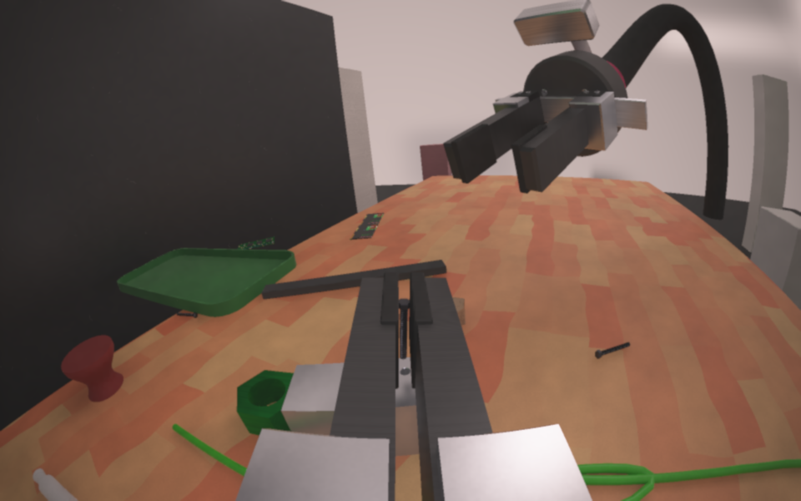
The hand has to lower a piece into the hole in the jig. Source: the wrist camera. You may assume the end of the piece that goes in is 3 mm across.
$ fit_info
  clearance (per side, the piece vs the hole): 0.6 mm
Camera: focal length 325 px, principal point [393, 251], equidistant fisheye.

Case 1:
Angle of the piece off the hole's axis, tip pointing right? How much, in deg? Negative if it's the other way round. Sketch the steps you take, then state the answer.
Tip at [403, 357]
20 mm back along its center line: [403, 314]
If it were straight, that would be at [397, 315]
The difference has a component of 6.0 px right
At about 2.76 px/mm, that's 6.0 / 2.76 = 2.2 mm
Its top leans asin(2.2 / 20) = 6° that way, so its tip points left
So: -6
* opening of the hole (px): [405, 371]
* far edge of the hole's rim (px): [404, 368]
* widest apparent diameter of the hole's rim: 10 px
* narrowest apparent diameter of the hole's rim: 7 px
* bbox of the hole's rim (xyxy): [399, 368, 410, 374]
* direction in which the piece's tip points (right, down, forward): [0.00, 0.94, 0.35]
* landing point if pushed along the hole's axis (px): [405, 371]
